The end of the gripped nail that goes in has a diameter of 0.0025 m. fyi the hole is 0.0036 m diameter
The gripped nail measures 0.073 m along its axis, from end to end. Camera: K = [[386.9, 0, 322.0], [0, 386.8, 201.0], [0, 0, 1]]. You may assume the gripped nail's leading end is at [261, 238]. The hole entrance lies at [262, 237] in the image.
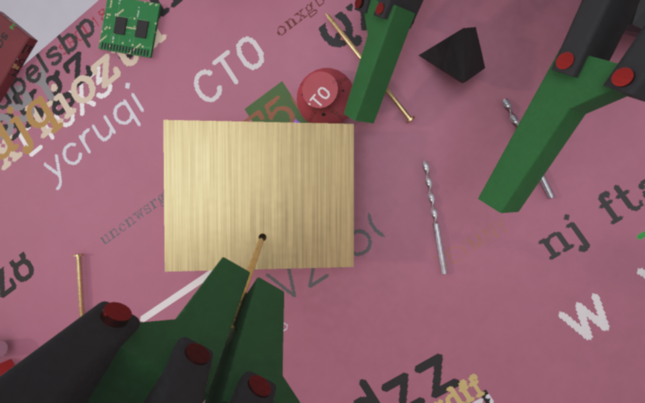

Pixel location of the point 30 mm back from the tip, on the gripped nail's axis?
[251, 266]
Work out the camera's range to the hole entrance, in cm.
17.8 cm
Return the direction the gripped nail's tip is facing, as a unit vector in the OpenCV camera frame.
[-0.04, -0.23, 0.97]
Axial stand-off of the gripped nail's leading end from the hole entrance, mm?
Hard to tell from nearly end-on: probably 7 to 26 mm. A side view would settle it.
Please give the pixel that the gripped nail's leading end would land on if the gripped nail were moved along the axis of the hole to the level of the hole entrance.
[262, 235]
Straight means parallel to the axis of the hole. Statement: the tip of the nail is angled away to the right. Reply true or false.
true
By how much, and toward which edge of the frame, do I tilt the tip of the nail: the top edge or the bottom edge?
12° toward the bottom edge
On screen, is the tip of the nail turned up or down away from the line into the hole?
up
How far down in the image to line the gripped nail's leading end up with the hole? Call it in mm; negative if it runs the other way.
0.8
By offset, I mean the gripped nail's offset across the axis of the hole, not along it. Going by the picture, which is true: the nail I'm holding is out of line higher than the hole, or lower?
higher
